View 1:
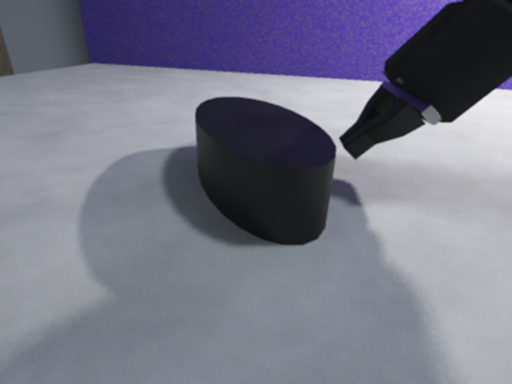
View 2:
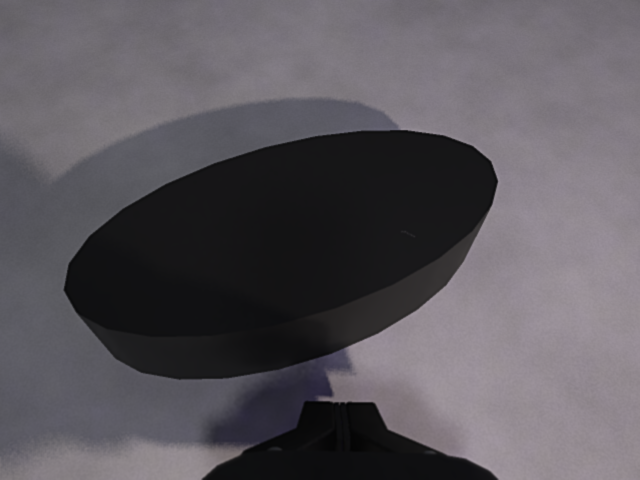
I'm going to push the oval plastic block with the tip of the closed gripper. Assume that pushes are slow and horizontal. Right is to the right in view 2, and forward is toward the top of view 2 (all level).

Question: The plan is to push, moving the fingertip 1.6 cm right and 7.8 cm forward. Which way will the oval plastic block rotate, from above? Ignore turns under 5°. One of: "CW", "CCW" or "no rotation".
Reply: CCW

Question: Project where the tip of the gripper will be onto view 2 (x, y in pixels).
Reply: (374, 218)

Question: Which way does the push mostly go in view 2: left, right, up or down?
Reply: up

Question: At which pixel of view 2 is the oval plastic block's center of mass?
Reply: (297, 250)

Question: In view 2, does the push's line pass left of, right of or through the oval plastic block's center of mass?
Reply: Right of it

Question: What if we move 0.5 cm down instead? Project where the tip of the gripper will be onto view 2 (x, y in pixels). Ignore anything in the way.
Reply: (339, 423)

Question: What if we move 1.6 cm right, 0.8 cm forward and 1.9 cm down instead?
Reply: (379, 409)
